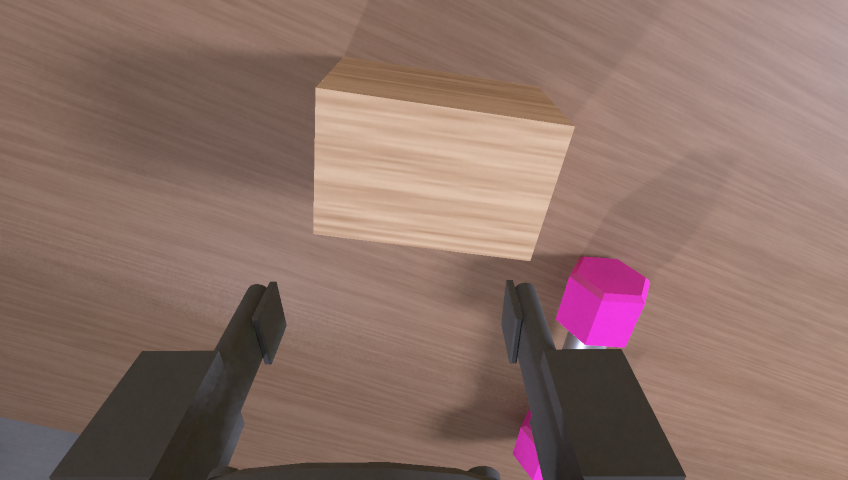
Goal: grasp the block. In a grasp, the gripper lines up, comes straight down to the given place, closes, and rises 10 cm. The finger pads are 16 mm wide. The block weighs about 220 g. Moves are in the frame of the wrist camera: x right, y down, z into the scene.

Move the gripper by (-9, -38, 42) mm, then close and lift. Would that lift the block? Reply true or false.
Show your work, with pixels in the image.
Open fingertips: (292, 185) and (457, 184)
Their height above the table: 71 mm
Way in: clear.
Between the pads: nothing. They close 8 mm short of it.
Answer: false

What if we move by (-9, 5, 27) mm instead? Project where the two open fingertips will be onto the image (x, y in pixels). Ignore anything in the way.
(281, 307) and (461, 306)

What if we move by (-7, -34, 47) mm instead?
(303, 199) and (463, 198)

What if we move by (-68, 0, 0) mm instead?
(40, 303) and (260, 302)

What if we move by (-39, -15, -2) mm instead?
(138, 251) and (363, 250)
